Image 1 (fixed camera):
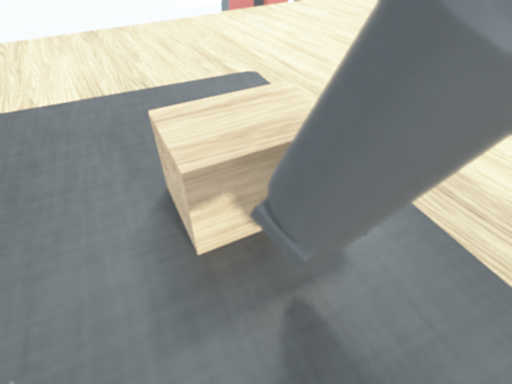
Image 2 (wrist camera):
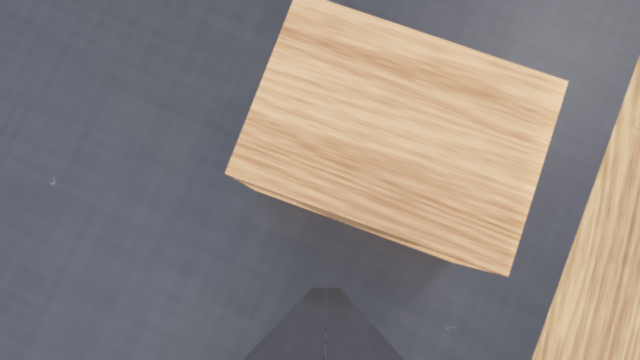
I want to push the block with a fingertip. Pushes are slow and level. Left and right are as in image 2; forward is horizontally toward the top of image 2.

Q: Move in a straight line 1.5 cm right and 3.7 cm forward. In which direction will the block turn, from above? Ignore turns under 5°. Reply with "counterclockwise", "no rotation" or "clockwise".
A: no rotation
